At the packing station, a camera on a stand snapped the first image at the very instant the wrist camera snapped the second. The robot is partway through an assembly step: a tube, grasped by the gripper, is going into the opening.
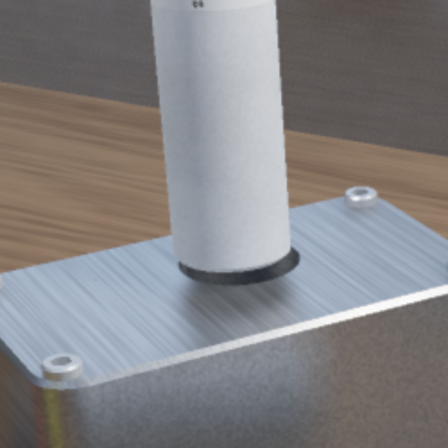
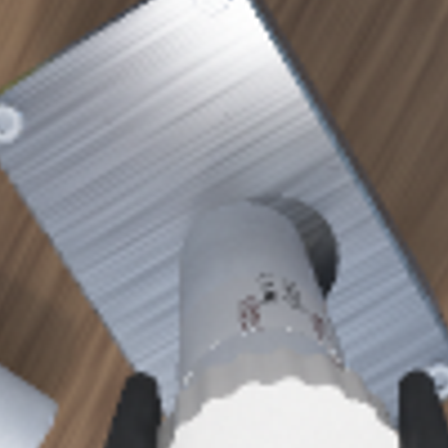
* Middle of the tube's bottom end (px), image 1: [232, 254]
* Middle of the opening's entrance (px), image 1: [239, 260]
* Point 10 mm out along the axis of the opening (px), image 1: [235, 212]
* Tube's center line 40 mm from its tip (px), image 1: [216, 44]
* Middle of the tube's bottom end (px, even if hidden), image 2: [242, 262]
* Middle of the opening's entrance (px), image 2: [273, 260]
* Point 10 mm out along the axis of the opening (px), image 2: [273, 275]
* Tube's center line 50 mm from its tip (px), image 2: [258, 355]
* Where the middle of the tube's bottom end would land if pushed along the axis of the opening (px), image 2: [243, 257]
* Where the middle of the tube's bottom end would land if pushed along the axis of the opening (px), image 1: [234, 271]
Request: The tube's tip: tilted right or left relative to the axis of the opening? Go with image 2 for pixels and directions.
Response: Left
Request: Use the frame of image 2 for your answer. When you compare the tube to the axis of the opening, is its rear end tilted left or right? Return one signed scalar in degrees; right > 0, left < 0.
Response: 4
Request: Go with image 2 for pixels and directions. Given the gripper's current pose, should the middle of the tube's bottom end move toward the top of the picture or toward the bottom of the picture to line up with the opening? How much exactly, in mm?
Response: Down, 0.5 mm
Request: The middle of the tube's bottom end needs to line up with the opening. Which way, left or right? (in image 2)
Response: Right
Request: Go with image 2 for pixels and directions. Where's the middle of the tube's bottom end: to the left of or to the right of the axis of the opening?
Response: Left
